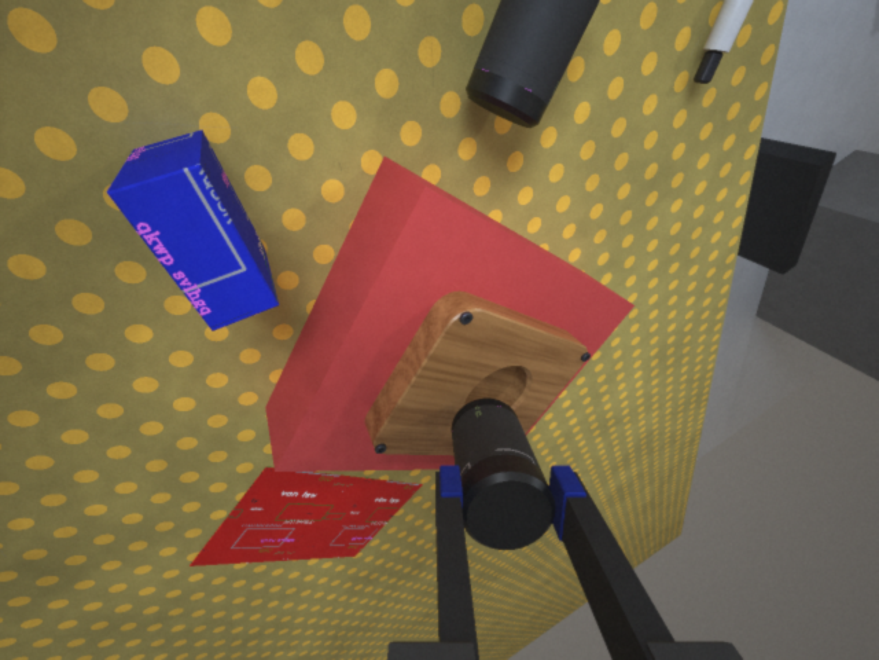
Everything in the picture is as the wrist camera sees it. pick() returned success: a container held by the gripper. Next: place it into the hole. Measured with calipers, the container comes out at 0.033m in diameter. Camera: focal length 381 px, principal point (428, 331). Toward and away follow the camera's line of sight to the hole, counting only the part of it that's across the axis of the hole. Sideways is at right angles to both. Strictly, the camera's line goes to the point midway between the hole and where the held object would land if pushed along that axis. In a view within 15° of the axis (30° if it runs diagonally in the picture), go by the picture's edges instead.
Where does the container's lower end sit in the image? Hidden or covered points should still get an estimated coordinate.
(484, 426)

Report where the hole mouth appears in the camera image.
(498, 396)

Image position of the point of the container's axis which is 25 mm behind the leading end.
(493, 457)

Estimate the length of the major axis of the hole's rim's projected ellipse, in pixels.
73

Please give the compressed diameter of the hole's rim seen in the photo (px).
39

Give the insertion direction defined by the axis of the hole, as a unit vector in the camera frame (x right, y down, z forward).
[-0.41, -0.57, 0.71]

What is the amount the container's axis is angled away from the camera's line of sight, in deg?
32

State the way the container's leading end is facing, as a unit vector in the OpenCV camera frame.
[0.00, -0.28, 0.96]

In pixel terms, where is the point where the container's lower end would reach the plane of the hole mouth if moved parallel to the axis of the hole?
(471, 408)

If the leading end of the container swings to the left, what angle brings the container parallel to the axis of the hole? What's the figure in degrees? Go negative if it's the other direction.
+9

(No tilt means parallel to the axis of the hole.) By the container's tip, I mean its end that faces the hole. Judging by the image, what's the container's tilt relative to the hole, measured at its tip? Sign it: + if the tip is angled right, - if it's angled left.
9°

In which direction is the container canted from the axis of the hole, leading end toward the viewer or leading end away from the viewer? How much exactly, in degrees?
31 deg away
